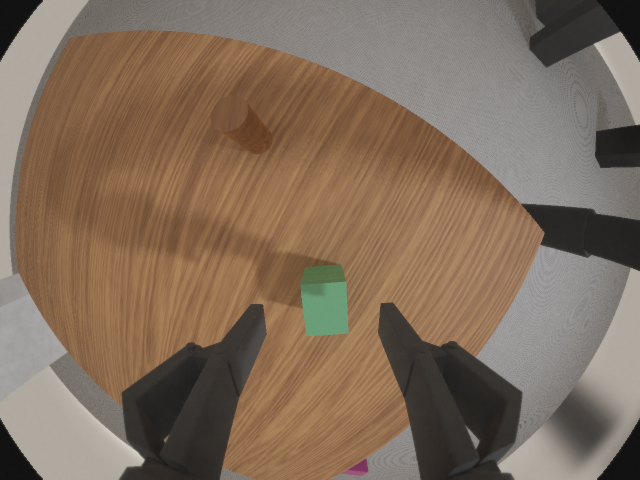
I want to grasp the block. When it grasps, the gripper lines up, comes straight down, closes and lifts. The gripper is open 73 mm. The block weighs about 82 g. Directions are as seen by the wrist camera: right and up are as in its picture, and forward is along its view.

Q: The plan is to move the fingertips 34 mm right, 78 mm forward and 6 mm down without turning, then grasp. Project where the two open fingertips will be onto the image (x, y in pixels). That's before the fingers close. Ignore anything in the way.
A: (318, 299) and (392, 296)

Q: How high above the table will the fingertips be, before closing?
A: 17 mm

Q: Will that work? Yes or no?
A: No

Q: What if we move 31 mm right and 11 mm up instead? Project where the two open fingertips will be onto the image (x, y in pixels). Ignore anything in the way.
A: (312, 305) and (424, 300)

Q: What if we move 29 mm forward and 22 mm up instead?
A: (272, 279) and (370, 278)

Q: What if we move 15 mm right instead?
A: (287, 320) and (400, 317)

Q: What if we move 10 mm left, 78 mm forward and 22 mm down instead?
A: (274, 313) and (348, 313)

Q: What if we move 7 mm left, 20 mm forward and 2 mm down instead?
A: (262, 313) and (362, 313)

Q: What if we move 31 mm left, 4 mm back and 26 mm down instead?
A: (224, 353) and (331, 359)

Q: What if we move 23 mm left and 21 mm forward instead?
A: (241, 308) and (340, 310)
